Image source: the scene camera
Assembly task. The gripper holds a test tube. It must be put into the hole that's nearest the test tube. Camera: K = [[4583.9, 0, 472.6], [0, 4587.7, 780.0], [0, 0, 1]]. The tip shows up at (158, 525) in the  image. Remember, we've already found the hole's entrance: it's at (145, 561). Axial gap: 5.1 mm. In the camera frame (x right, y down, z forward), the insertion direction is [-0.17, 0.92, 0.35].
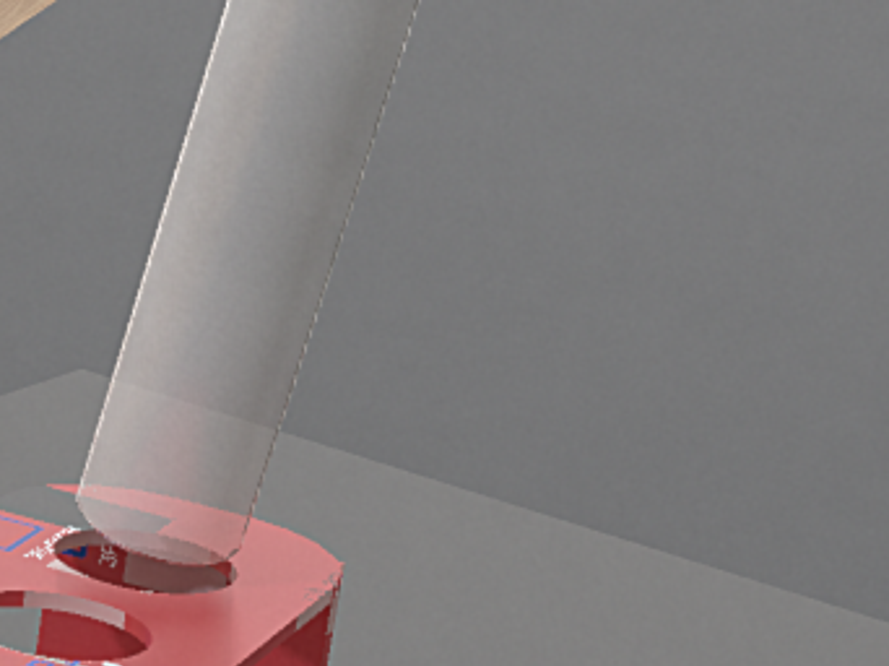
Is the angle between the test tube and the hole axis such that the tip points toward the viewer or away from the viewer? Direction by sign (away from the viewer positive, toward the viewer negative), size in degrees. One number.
8.8
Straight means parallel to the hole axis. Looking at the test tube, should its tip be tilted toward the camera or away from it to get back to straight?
toward
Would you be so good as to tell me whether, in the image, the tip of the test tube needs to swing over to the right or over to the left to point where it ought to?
It needs to swing 7.7° over to the right.
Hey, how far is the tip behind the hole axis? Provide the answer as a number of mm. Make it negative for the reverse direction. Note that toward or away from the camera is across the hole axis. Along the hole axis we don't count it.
-0.5
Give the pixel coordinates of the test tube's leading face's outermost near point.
(151, 559)
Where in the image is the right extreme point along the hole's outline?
(237, 575)
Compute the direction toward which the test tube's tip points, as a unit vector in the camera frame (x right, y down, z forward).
[-0.30, 0.83, 0.47]
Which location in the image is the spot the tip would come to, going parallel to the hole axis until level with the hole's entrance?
(152, 563)
